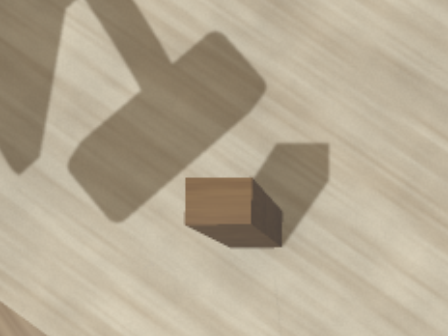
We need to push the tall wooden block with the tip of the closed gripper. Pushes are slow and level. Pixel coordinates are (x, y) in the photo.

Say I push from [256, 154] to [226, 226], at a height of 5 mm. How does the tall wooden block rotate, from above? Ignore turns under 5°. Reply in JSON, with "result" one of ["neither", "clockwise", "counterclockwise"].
{"result": "counterclockwise"}

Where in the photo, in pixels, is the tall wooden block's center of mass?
[240, 217]
